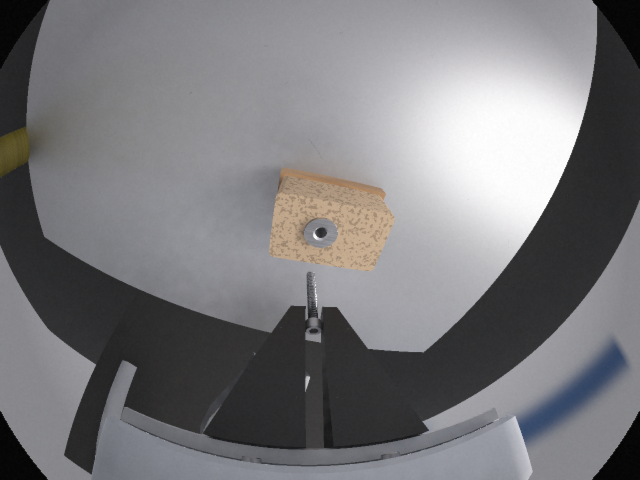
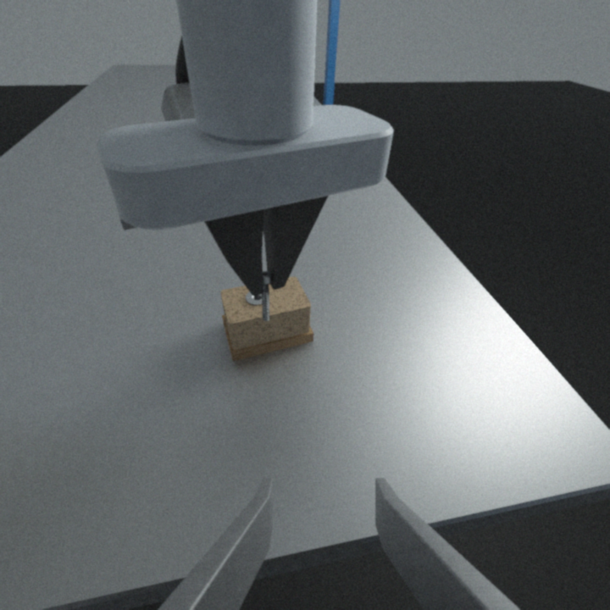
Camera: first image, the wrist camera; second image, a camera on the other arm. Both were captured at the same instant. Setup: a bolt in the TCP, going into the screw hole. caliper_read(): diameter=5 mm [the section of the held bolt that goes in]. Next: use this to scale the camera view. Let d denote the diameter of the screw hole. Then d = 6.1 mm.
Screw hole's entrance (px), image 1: (320, 233)
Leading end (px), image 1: (310, 274)
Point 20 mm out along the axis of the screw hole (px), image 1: (322, 258)
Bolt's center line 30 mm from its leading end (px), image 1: (312, 316)
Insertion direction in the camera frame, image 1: [-0.03, -0.54, 0.84]
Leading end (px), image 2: (266, 318)
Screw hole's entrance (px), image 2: (257, 296)
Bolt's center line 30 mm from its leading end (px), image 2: (265, 284)
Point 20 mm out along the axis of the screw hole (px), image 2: (255, 275)
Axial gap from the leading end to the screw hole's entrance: 1.4 mm
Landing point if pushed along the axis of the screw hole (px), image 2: (266, 320)
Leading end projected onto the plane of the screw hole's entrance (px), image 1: (310, 272)
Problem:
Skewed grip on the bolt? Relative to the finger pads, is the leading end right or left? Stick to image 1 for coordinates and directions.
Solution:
Left
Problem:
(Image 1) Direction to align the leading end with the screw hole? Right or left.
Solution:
Right
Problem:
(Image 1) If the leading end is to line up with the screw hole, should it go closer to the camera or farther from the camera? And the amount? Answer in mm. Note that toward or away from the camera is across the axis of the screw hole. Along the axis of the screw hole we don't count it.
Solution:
Closer, 25.5 mm
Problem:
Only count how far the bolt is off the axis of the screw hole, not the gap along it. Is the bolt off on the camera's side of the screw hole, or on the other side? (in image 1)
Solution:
the other side
